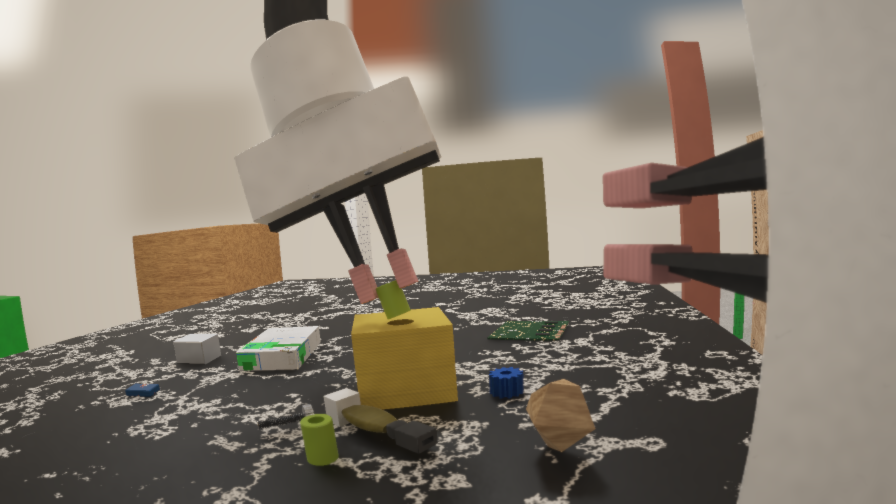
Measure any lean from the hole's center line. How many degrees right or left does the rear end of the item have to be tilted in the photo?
16.9° right.

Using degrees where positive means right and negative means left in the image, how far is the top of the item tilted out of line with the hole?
-16.9°

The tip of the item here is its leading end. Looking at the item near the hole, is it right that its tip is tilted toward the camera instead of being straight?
Yes

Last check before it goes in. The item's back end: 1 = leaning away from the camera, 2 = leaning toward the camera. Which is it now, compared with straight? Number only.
1
